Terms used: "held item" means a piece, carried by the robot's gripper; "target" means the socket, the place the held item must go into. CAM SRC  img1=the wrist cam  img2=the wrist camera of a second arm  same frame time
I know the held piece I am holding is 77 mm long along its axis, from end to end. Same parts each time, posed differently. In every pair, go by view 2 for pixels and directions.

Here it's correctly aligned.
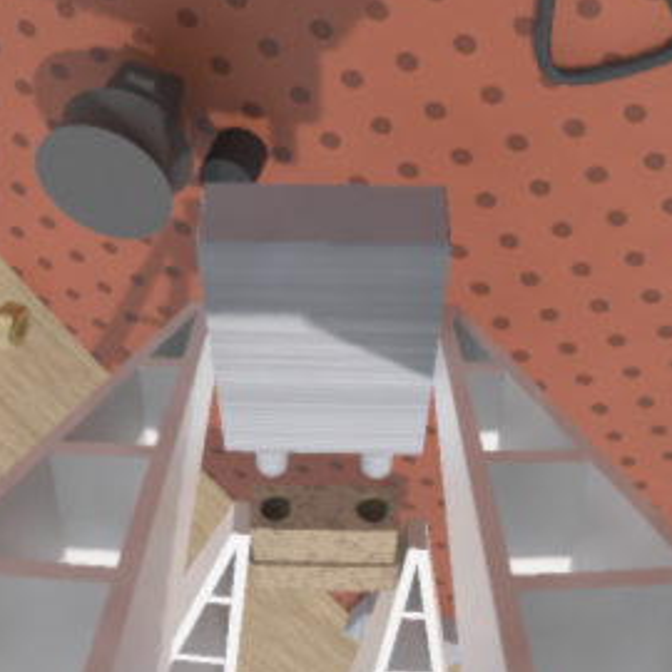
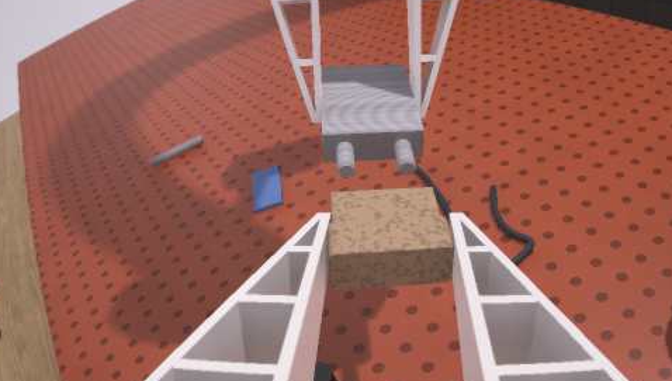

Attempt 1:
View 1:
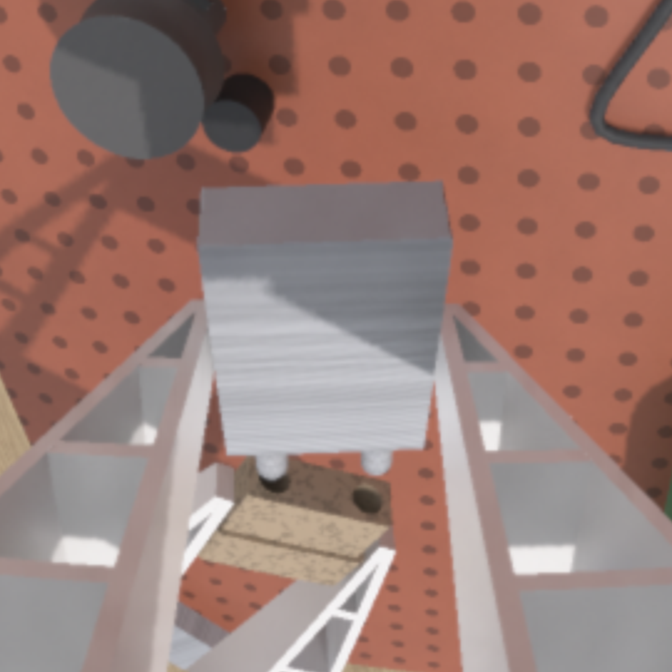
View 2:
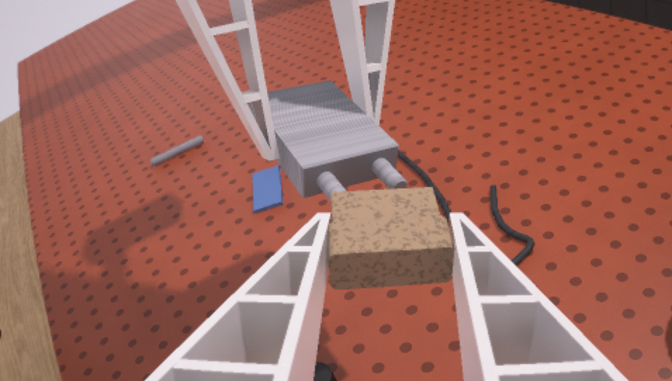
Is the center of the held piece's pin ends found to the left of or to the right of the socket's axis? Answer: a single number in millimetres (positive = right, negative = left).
-3

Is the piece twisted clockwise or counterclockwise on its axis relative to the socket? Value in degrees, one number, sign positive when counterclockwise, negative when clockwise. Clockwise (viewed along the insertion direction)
+3

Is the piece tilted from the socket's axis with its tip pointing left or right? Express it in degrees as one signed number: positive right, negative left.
+23

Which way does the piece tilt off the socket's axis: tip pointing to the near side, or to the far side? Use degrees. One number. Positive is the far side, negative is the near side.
+4

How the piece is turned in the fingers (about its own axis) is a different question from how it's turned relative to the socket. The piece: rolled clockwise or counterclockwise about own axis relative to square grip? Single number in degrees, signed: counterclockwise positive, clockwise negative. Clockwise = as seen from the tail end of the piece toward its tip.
+3
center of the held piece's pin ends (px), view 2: [373, 195]

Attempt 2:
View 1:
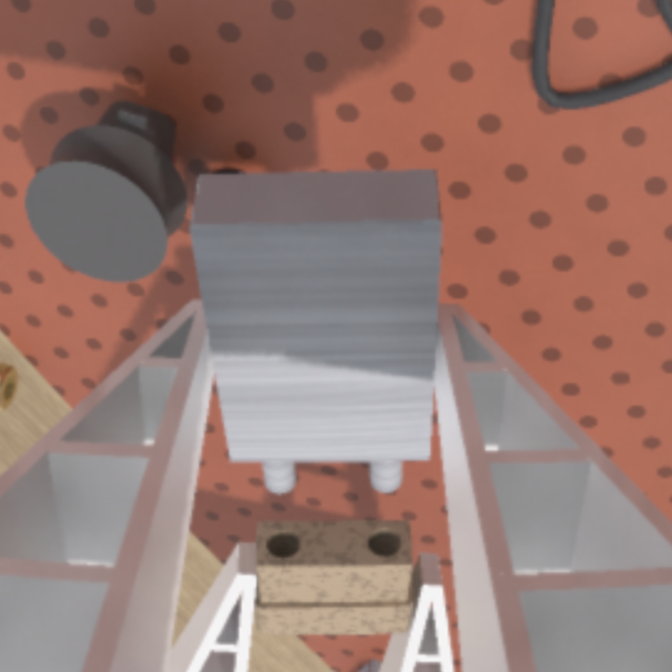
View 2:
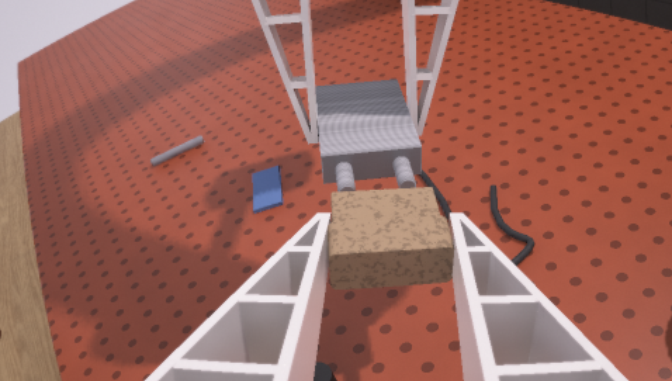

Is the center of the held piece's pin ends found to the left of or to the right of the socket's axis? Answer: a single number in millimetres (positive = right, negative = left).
-1

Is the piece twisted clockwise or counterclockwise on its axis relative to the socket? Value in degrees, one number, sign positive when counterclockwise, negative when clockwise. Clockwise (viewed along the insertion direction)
-2

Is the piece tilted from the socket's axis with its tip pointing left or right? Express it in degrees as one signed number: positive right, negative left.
+2

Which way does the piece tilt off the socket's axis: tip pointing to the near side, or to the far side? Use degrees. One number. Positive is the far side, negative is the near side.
0

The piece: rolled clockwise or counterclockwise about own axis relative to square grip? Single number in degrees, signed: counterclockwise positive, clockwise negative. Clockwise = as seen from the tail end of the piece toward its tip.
0
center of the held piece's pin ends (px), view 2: [377, 189]

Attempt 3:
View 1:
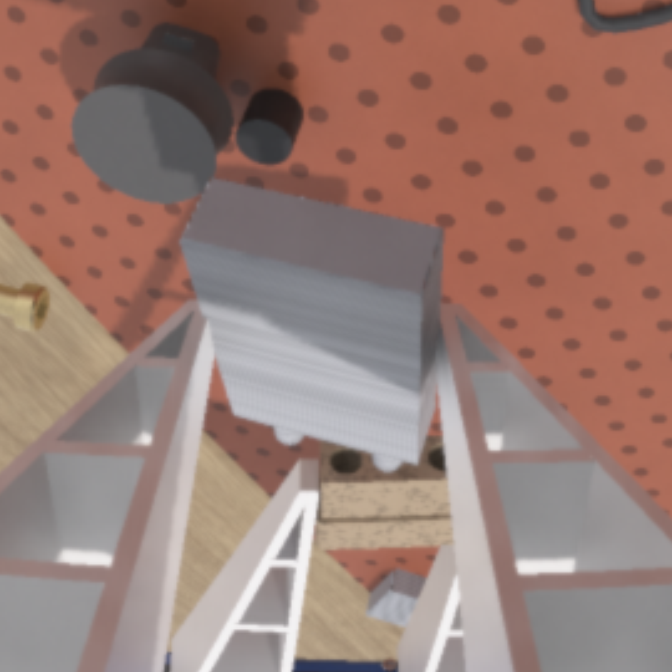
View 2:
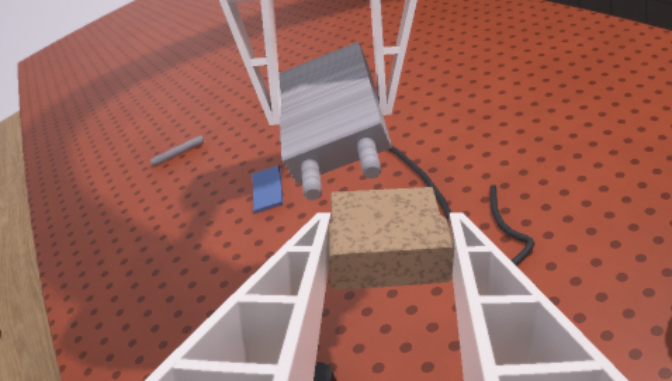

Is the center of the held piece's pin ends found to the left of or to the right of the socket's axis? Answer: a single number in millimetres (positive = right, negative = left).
-13

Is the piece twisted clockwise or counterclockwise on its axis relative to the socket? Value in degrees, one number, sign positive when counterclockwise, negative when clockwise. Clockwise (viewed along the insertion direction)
-20

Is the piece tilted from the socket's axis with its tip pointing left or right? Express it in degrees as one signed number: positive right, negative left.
+4

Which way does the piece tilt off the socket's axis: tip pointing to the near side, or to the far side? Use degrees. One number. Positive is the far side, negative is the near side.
+7

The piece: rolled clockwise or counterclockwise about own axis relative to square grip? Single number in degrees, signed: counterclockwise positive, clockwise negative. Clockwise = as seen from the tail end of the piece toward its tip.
-17
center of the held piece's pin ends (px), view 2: [342, 183]
